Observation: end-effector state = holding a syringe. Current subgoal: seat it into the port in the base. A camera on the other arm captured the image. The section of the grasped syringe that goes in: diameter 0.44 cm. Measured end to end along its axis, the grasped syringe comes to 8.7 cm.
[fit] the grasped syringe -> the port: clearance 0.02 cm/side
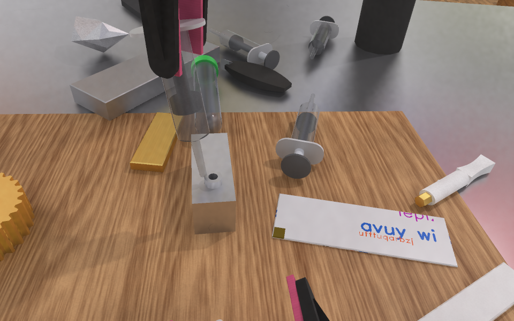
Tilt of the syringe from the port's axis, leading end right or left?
Right
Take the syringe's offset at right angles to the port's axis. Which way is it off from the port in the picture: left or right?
Left
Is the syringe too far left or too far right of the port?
left
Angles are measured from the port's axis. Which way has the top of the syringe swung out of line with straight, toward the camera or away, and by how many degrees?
Away from the camera, 10°
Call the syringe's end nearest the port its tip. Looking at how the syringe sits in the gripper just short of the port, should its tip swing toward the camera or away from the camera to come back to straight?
Its tip should swing 10° away from the camera.
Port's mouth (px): (213, 176)
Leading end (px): (203, 175)
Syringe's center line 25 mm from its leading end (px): (192, 130)
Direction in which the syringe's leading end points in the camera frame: [0.13, 0.85, 0.51]
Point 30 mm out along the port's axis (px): (211, 127)
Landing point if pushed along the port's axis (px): (203, 177)
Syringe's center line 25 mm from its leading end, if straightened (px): (201, 134)
